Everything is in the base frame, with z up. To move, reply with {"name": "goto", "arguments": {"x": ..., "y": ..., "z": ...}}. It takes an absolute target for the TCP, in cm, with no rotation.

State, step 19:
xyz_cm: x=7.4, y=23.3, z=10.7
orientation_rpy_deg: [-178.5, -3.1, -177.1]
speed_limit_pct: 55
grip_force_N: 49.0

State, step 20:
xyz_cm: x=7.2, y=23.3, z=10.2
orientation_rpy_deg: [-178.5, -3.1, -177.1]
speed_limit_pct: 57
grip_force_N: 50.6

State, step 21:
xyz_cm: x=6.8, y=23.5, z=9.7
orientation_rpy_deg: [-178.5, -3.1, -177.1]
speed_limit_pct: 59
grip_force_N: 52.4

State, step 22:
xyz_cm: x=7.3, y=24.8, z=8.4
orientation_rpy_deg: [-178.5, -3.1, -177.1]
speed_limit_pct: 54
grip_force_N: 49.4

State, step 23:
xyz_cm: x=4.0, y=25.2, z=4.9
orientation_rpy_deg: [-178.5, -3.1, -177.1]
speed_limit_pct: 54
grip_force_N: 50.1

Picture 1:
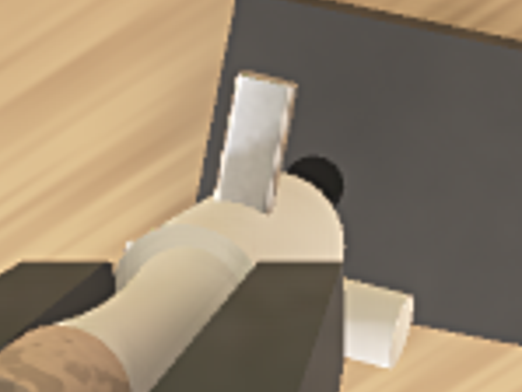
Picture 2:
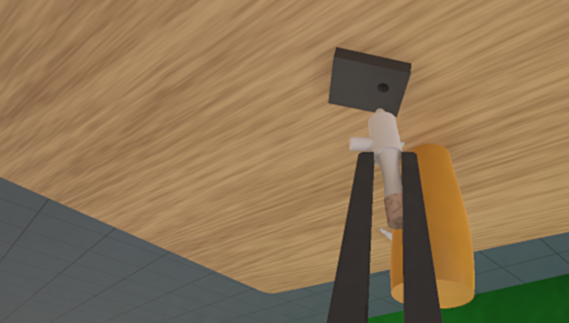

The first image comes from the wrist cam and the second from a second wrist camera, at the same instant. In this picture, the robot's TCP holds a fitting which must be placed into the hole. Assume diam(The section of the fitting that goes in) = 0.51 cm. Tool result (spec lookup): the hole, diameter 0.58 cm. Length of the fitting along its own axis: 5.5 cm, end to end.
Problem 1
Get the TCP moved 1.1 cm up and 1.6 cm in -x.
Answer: {"name": "goto", "arguments": {"x": 2.4, "y": 25.2, "z": 6.0}}

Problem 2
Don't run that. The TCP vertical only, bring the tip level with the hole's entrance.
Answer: {"name": "goto", "arguments": {"x": 4.0, "y": 25.2, "z": 3.3}}
